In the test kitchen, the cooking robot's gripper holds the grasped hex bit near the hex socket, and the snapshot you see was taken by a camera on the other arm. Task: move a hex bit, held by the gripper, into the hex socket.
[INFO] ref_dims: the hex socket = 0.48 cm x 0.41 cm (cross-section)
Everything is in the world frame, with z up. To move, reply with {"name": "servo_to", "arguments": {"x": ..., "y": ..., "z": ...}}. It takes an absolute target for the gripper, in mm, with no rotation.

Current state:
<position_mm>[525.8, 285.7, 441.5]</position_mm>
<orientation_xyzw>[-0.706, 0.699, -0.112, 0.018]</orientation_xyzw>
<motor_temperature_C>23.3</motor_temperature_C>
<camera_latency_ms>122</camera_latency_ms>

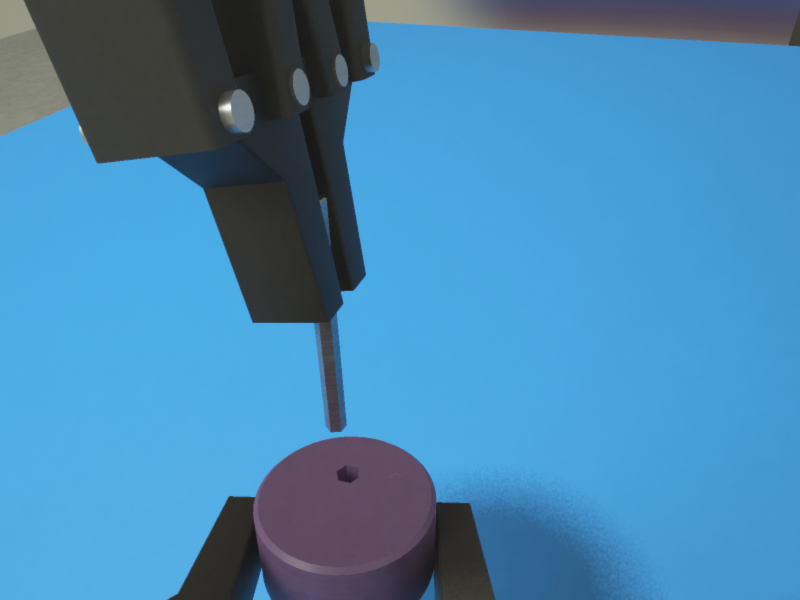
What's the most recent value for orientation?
[-0.706, 0.699, -0.112, 0.018]
